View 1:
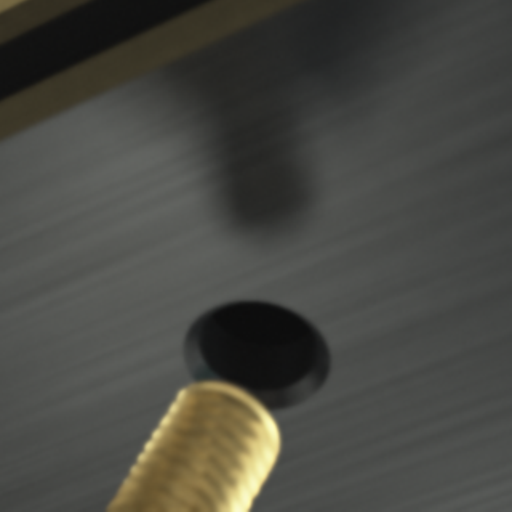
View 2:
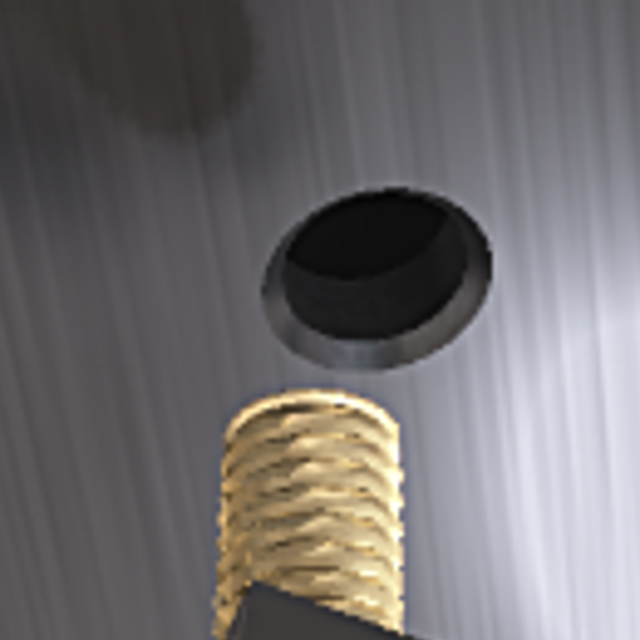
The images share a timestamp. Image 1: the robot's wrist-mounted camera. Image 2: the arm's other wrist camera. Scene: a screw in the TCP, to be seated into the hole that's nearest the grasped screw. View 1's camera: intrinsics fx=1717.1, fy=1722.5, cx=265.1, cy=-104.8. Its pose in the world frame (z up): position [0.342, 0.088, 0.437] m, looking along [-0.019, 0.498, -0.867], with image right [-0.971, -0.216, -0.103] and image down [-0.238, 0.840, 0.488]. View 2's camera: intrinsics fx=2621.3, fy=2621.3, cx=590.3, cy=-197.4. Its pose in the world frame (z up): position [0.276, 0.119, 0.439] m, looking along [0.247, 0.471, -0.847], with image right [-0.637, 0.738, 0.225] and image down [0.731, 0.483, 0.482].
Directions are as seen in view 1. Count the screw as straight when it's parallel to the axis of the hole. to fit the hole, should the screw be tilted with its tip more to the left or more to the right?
left
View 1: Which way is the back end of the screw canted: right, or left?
It's canted left.
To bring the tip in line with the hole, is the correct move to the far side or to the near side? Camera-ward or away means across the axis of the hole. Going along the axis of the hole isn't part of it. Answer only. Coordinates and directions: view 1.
far side
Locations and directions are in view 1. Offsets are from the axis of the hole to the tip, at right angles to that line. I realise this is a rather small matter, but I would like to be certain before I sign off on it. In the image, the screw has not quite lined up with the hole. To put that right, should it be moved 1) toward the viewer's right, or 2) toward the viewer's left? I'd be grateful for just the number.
1
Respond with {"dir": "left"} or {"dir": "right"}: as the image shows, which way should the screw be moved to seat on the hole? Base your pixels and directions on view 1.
{"dir": "right"}
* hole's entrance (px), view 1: [256, 356]
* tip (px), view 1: [229, 423]
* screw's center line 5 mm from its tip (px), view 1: [198, 474]
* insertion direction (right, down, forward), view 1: [0.10, -0.49, 0.87]
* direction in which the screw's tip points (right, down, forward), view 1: [0.40, -0.43, 0.81]
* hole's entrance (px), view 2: [378, 282]
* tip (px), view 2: [311, 434]
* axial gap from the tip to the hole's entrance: 11.8 mm
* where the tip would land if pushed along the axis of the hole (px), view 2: [279, 266]
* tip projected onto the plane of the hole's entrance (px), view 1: [248, 305]
